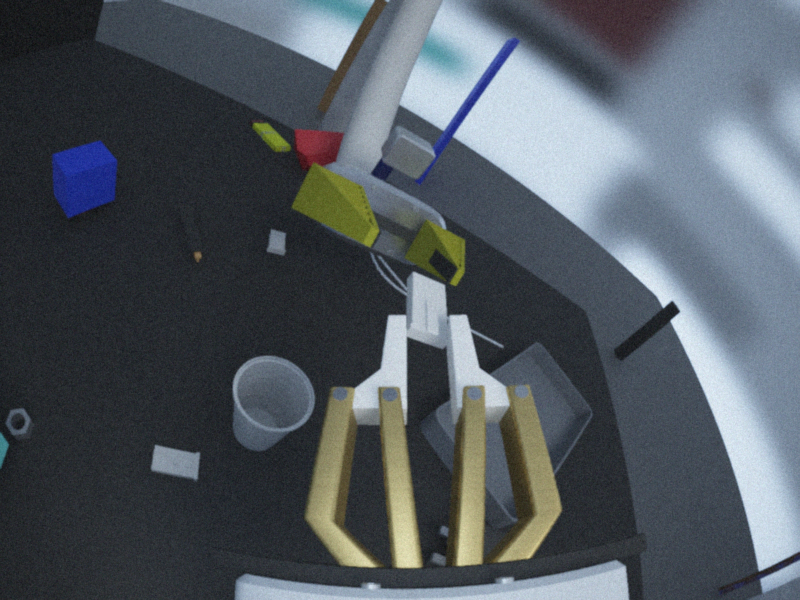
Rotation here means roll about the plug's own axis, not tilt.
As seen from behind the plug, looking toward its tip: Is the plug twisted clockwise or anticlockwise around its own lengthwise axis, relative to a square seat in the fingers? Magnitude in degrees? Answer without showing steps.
clockwise, 29°
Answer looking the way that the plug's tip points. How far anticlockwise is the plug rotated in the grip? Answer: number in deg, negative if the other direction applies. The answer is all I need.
-29
